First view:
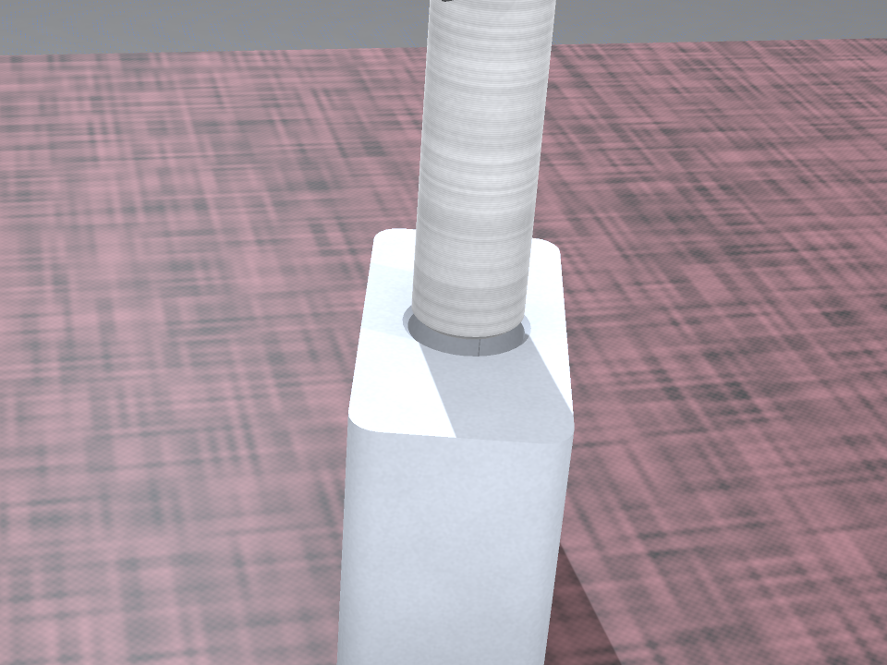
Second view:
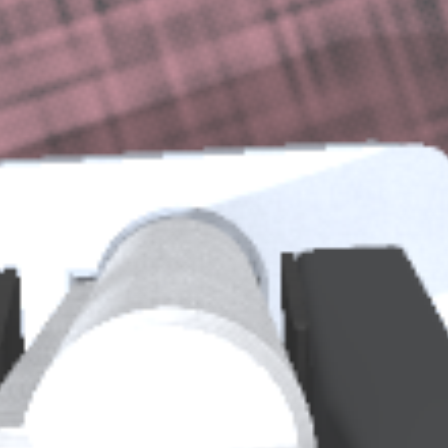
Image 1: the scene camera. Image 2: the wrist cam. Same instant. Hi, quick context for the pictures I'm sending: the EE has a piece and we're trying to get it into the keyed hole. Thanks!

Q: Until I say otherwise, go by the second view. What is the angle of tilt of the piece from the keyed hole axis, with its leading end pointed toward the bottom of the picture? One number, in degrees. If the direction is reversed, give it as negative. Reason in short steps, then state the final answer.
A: Leading end at (178, 296)
50 mm back along its center line: (175, 349)
If it were straight, that would be at (175, 346)
The difference has a component of 2.5 px toward the bottom of the picture
At about 10.37 px/mm, that's 2.5 / 10.37 = 0.2 mm
Its rear end leans asin(0.2 / 50) = 0° that way
Answer: 0
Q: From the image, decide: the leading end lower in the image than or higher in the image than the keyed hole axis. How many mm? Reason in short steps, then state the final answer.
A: Leading end at (178, 296), keyed hole at (181, 295)
Gap along the axis ≈ 1.6 mm
Pushed straight in, it lands at (178, 295)
Its miss has a component of 0.0 px toward the bottom of the picture
Scale that way ≈ 7.93 px/mm
Offset = 0.0 / 7.93 = 0.0 mm
Answer: 0.0 mm
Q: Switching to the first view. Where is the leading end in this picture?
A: (467, 314)
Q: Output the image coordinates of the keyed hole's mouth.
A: (466, 323)
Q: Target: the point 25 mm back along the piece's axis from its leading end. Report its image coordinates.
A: (478, 184)
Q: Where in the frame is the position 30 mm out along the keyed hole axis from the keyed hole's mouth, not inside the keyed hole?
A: (480, 166)
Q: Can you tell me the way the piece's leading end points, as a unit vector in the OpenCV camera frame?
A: [-0.06, 0.87, 0.49]
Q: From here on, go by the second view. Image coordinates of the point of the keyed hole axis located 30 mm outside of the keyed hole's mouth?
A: (179, 321)
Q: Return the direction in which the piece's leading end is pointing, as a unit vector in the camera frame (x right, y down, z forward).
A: [-0.04, 0.09, 0.99]
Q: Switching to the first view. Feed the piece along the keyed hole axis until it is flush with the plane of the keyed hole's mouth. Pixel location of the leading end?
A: (466, 322)
